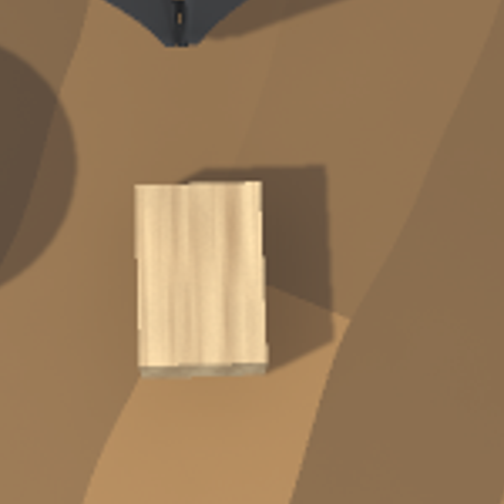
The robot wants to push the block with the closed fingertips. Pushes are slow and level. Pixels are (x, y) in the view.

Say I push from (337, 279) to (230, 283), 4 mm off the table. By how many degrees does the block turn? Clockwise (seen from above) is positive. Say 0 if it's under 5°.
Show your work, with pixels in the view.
In the view, it goes mostly left.
The center of mass is at (200, 280).
The push's line passes through the center of mass.
Pushing left, through the center of mass, slides it with almost no turn.
Answer: 0
